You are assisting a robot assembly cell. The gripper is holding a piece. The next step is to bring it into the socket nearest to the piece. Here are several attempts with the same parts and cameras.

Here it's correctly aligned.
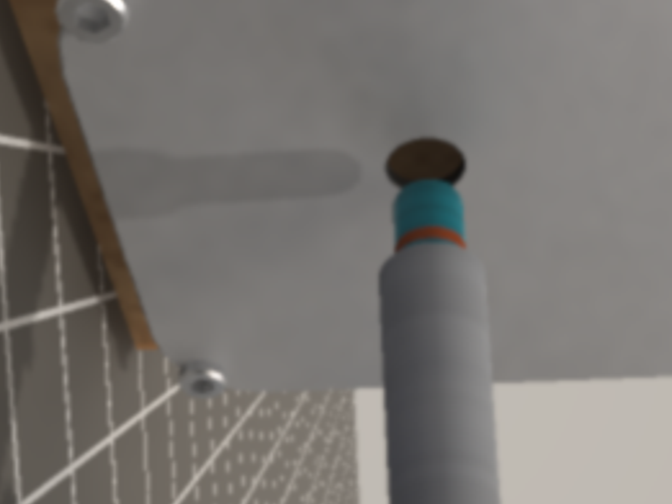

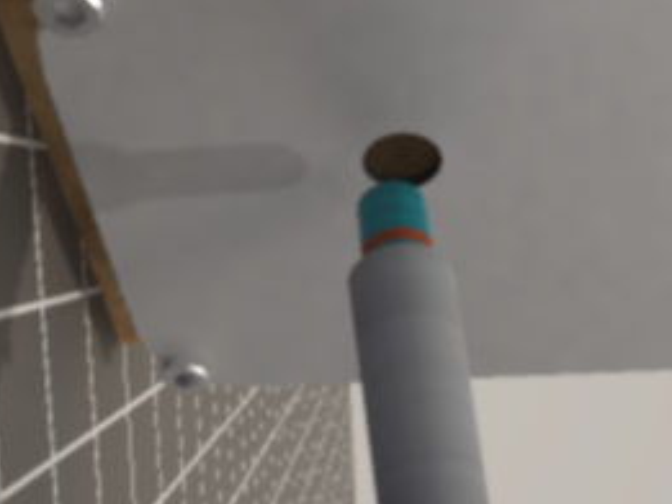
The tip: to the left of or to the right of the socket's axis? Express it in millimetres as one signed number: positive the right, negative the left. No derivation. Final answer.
-1
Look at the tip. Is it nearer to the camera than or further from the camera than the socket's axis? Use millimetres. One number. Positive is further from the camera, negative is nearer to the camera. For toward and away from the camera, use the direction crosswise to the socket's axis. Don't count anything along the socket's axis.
0
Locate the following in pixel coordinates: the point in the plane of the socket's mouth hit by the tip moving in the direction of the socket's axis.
x=389, y=160
